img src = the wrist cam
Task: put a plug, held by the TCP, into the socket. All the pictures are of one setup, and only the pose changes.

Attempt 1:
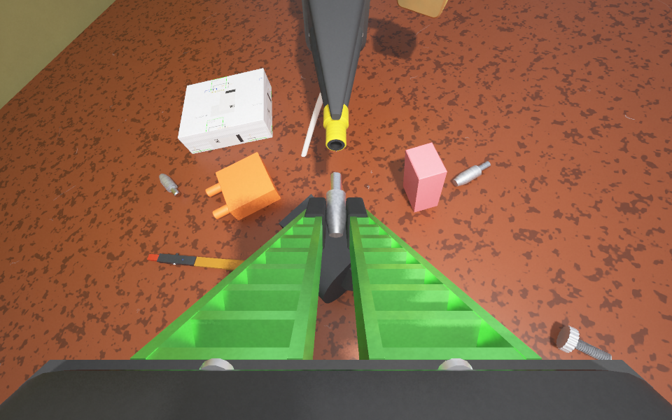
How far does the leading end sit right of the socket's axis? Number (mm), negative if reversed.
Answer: 0
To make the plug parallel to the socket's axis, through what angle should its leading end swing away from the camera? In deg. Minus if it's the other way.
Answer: 0
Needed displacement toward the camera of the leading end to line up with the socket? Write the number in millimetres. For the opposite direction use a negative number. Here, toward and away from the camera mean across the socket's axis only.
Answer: 0
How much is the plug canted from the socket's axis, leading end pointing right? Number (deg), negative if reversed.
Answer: 0
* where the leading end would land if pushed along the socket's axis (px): x=335, y=145
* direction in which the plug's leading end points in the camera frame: [0.00, -0.90, 0.43]

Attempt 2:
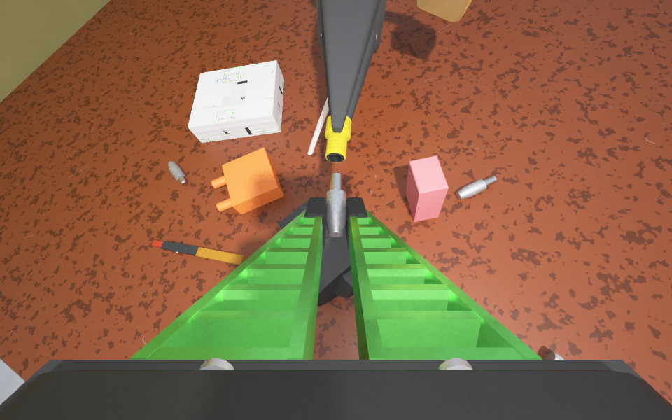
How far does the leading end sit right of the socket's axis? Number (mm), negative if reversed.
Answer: 1
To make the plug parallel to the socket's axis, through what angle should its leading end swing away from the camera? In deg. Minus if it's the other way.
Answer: -4
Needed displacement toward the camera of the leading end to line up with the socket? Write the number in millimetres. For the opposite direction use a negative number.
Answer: -3
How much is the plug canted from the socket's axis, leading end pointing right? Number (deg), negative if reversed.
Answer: -4
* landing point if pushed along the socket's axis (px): x=338, y=154
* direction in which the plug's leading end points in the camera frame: [0.01, -0.89, 0.45]

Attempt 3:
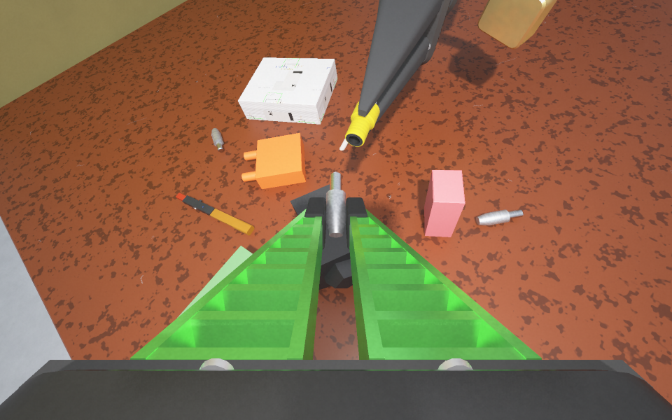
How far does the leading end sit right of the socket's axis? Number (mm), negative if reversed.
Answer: -1
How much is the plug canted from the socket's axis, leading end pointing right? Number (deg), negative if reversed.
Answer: -20
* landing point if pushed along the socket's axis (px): x=351, y=139
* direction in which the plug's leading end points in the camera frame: [0.00, -0.90, 0.43]

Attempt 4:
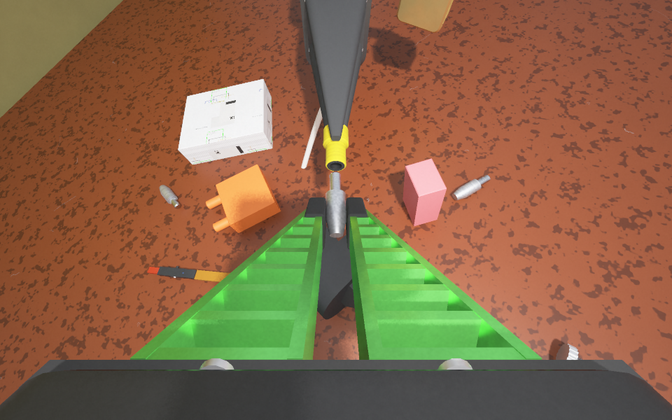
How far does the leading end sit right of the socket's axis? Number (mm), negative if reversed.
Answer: 0
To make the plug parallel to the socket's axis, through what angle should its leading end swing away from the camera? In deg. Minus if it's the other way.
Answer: 1
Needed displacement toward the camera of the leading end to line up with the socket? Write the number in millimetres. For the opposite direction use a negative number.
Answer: -5
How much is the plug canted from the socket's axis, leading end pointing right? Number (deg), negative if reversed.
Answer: -1
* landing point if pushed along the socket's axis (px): x=335, y=159
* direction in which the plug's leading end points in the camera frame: [-0.02, -0.91, 0.42]

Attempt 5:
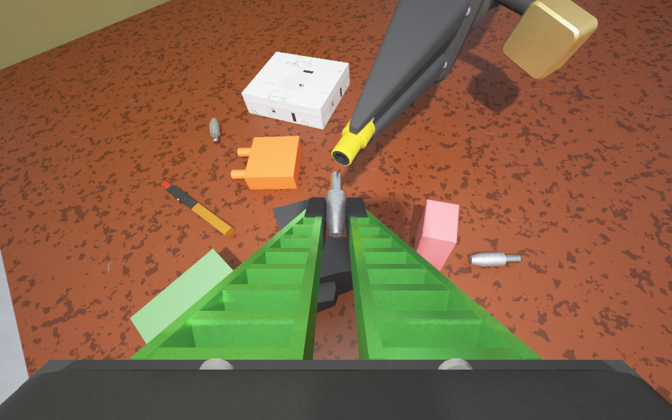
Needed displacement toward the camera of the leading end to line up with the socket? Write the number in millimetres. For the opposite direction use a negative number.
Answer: 8
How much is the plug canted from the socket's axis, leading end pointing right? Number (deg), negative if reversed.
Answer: -28
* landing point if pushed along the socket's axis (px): x=339, y=168
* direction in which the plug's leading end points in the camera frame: [0.00, -0.90, 0.43]

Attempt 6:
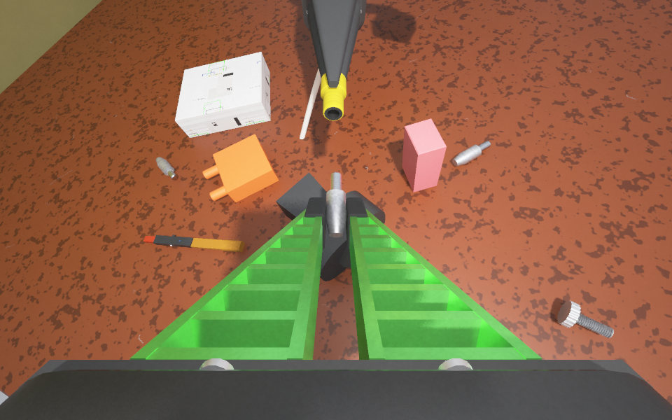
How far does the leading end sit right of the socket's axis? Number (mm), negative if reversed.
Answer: 1
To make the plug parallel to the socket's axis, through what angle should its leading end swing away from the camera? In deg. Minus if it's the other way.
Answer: 0
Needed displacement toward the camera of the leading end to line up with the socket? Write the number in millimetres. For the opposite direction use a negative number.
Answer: 9
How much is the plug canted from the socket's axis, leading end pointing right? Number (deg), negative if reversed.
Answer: 0
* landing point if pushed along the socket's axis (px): x=336, y=126
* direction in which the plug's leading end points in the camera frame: [0.00, -0.90, 0.43]
